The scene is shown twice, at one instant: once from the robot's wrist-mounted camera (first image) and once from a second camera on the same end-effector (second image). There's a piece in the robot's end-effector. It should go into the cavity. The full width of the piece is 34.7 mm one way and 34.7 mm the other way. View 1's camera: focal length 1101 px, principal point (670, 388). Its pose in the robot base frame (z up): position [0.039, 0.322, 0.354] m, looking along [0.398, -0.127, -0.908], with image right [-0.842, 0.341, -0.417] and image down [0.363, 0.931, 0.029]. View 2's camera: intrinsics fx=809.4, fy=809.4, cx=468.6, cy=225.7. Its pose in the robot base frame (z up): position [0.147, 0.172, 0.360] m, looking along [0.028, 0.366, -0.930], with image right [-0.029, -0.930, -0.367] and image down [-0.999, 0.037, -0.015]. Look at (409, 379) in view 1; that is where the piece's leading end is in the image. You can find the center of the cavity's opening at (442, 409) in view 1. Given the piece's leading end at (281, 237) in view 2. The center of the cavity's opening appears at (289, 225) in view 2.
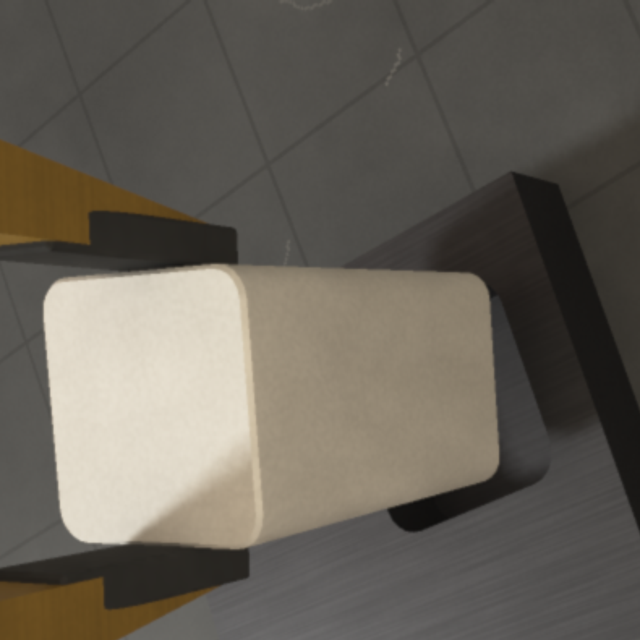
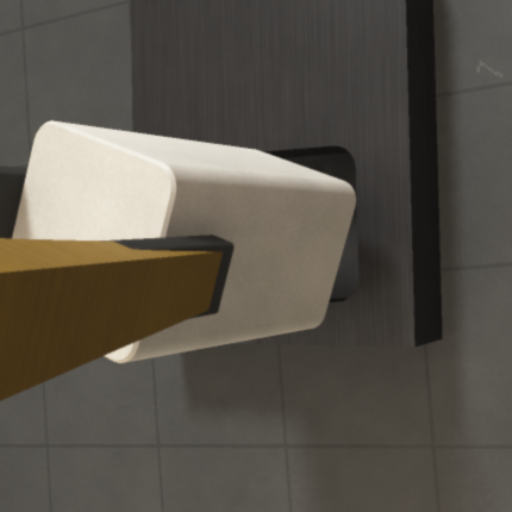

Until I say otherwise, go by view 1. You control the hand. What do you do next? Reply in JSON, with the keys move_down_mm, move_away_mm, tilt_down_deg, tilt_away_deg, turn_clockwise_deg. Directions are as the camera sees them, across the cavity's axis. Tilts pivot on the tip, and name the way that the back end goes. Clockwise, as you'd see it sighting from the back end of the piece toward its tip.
{"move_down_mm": 5.5, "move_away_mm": 1.3, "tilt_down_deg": -3, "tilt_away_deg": 1, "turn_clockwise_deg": -20}

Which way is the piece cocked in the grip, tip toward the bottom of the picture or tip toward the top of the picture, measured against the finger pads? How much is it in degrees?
Up, 3°
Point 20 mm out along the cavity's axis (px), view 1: (368, 415)
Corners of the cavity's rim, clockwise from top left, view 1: (335, 352), (490, 271), (561, 473), (397, 541)
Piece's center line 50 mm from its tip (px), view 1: (172, 406)
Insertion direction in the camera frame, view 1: [0.42, -0.03, 0.91]
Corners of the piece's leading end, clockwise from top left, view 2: (244, 147), (359, 188), (319, 330), (210, 281)
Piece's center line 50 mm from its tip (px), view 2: (102, 238)
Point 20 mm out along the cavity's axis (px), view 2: (238, 224)
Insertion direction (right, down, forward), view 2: [0.37, 0.02, 0.93]
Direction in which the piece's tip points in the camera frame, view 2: [0.42, 0.01, 0.91]
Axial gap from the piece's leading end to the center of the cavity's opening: 10.7 mm
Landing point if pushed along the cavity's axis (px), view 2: (306, 237)
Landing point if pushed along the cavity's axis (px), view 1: (447, 378)

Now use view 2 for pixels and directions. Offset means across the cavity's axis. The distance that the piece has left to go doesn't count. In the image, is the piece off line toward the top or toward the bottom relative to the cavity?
Toward the bottom
